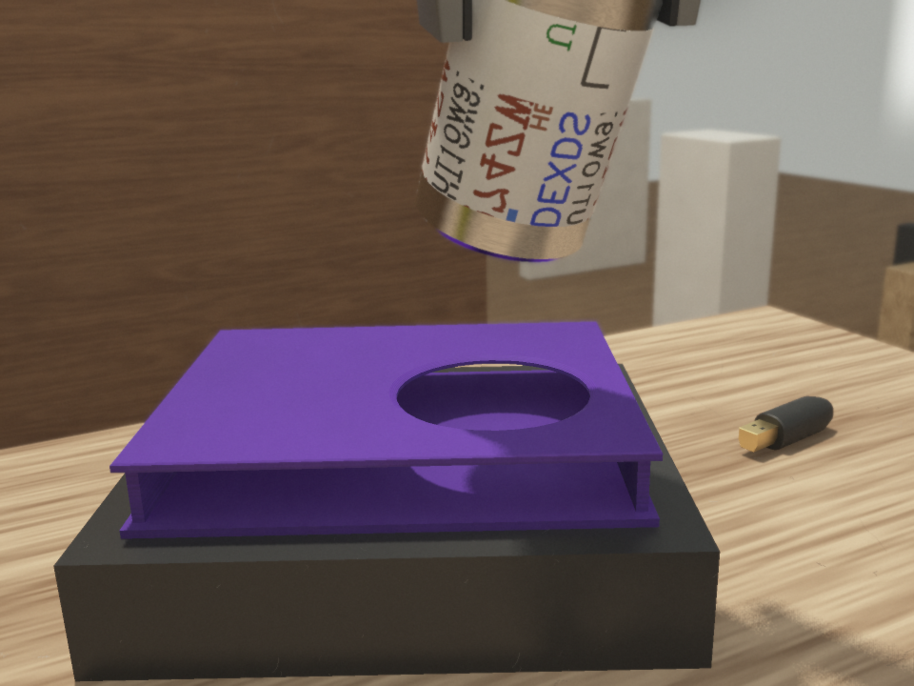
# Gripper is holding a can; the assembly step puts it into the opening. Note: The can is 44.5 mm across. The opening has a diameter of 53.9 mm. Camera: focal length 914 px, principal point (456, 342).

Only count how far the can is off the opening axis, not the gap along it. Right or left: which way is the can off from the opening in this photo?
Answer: It's off to the right.
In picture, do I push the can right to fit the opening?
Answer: No
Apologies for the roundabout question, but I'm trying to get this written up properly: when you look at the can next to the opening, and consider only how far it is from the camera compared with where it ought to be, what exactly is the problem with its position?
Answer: It's too close to the camera
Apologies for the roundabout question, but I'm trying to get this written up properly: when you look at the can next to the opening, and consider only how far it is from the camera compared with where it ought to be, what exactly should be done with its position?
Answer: Move it farther from the camera
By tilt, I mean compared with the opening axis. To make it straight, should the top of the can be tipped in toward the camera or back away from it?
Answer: It should be tipped 12.3 degrees back away from the camera.
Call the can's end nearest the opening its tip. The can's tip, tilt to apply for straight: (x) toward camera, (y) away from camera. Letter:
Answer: x
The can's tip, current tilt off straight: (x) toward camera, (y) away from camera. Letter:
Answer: y
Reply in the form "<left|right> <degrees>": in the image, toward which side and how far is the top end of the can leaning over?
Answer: right 14.7
